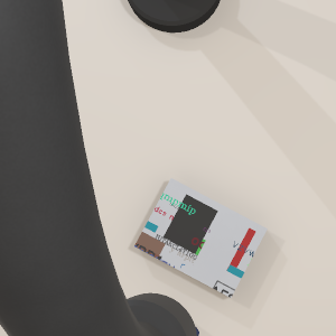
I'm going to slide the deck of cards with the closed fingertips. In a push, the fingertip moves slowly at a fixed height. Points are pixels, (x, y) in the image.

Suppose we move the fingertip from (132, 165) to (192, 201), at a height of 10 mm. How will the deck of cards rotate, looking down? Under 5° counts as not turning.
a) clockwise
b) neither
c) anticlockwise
a
